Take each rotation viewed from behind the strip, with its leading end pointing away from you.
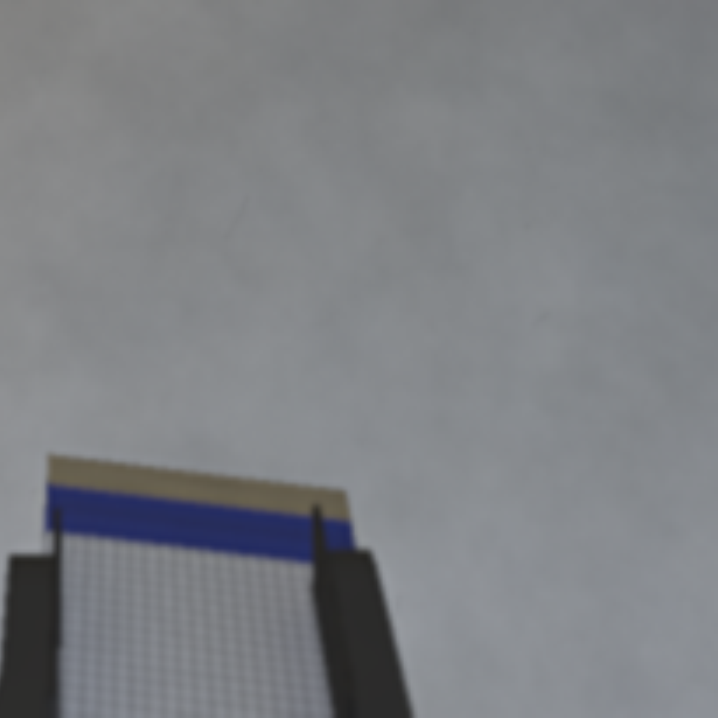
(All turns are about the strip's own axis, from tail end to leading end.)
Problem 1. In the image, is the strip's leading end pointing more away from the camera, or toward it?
Away
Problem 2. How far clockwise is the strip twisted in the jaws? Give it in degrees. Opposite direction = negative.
9
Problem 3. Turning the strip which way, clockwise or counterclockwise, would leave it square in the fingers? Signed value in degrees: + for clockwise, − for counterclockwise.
-9
